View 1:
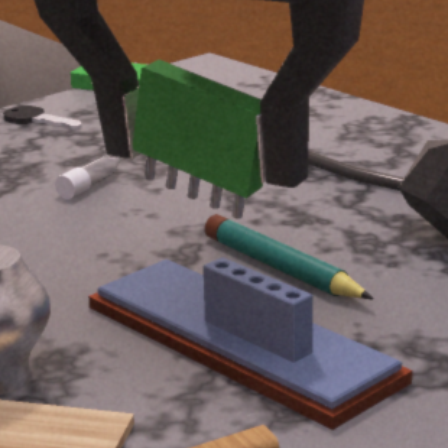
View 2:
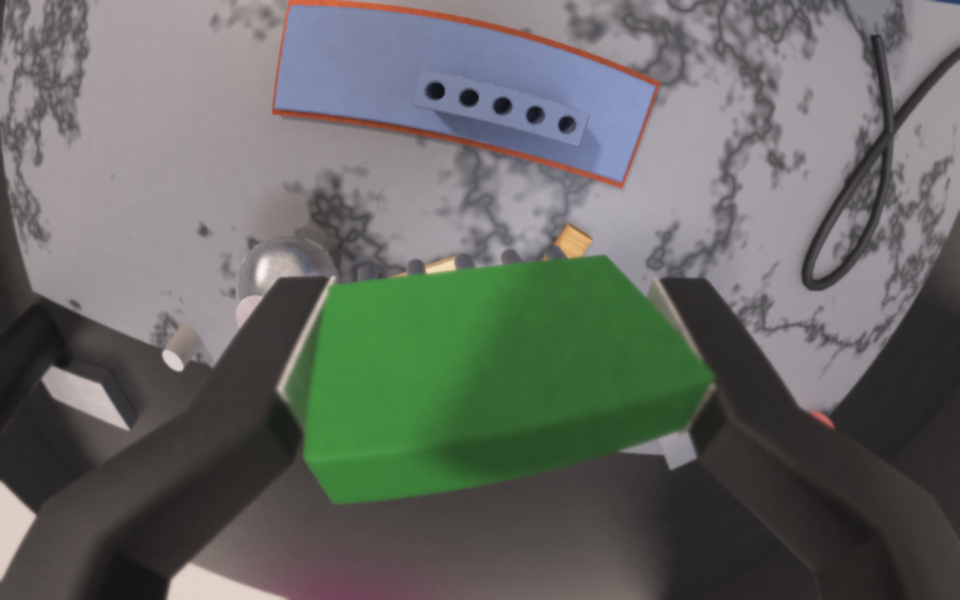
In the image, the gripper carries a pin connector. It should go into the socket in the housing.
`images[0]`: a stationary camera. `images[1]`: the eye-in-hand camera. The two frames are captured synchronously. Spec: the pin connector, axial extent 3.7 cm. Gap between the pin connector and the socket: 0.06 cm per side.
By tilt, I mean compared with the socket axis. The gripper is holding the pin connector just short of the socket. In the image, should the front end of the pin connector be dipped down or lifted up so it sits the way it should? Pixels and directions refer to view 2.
down

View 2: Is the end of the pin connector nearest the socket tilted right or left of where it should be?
left

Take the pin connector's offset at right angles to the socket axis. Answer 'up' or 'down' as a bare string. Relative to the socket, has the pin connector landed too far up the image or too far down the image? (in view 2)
down

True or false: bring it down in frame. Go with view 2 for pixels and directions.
False

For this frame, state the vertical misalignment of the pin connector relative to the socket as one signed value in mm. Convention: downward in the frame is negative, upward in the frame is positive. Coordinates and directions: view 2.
-22.6 mm

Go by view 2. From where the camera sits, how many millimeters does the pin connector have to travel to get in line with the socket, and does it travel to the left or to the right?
8.6 mm, to the right

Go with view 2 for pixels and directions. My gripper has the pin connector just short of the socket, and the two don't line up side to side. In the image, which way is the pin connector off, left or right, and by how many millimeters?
Left, 8.6 mm

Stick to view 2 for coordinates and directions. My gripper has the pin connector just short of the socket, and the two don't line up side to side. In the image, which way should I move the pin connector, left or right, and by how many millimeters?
Right, 8.6 mm

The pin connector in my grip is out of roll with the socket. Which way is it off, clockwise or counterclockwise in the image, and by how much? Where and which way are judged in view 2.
Counterclockwise, by 14°.

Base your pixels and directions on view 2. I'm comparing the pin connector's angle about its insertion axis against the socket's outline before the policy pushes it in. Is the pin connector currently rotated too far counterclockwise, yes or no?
Yes.

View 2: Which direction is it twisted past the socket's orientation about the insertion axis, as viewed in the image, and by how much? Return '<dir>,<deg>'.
counterclockwise,14
